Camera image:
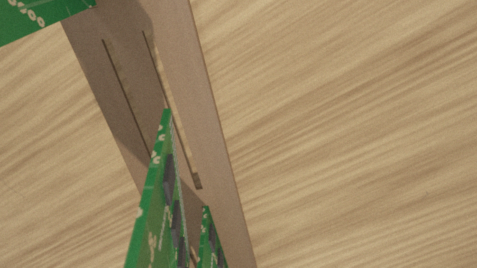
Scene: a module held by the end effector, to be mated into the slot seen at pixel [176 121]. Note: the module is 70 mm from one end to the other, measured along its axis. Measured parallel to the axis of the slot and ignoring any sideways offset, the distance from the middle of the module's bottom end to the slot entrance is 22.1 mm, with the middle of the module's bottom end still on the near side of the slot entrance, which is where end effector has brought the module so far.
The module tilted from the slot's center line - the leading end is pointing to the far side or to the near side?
Near side

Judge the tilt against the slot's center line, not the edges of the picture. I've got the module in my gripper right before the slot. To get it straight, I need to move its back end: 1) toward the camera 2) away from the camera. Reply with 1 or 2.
1

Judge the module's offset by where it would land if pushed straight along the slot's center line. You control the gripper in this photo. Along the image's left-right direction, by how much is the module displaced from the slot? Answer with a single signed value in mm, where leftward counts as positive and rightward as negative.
-6 mm

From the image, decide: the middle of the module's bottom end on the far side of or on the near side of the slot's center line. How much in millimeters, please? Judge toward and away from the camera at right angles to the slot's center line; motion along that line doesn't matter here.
Far side, 10 mm

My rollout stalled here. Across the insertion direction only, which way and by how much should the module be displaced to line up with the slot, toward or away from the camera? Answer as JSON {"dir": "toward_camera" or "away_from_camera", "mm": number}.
{"dir": "toward_camera", "mm": 10}

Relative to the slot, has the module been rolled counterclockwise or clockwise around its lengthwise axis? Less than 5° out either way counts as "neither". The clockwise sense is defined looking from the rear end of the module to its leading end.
Clockwise

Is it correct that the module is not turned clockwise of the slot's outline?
No

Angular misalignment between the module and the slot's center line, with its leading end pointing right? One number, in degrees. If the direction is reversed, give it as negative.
-4

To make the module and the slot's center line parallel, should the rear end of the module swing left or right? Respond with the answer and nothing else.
Left

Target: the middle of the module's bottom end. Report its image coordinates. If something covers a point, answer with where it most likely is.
(179, 196)

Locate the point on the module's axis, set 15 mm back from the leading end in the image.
(173, 246)

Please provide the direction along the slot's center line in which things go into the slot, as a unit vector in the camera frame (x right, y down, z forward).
[0.00, -0.49, 0.87]

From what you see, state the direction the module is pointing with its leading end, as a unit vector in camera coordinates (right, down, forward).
[-0.04, -0.56, 0.83]

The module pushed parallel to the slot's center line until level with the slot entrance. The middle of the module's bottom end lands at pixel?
(189, 149)

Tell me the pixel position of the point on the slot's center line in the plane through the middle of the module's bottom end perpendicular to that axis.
(163, 164)
